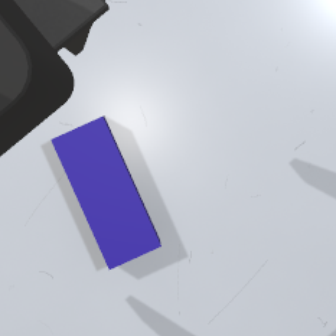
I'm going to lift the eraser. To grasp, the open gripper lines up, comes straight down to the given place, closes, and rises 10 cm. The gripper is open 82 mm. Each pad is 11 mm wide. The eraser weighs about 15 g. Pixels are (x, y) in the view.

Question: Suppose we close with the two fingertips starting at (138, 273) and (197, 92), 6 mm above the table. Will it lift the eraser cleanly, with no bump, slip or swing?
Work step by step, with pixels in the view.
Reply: Way in: clear.
The fingers overlap it by 7 mm from their tips.
They meet a corner or a slope.
That's too steep for friction to hold.
Answer: No.
